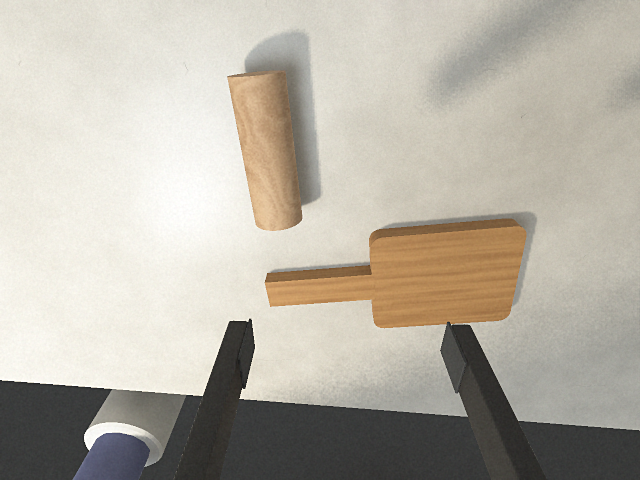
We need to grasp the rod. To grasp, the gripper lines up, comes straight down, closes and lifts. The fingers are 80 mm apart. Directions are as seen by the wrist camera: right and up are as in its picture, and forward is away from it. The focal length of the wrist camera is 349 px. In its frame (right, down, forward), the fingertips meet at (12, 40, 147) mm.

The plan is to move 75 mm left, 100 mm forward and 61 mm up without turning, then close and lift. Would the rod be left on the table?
Yes.

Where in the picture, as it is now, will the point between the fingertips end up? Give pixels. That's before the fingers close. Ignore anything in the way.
(230, 210)

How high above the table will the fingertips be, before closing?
23 mm

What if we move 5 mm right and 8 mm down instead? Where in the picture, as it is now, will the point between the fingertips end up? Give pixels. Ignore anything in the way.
(360, 354)

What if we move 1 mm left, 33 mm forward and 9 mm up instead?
(340, 300)

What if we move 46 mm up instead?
(348, 224)

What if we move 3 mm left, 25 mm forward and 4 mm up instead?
(338, 312)
